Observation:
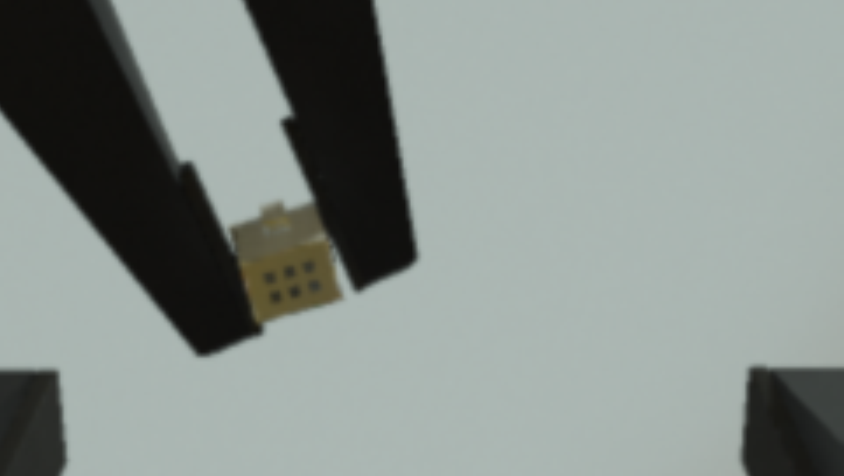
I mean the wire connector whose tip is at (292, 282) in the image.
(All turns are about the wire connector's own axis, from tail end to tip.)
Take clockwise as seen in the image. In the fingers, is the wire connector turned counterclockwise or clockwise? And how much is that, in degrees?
clockwise, 8 deg
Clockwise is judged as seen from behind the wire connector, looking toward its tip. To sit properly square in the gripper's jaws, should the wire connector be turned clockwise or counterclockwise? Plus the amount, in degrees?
clockwise, 8 deg
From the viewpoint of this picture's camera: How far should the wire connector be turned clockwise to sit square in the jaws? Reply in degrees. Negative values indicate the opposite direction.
-8
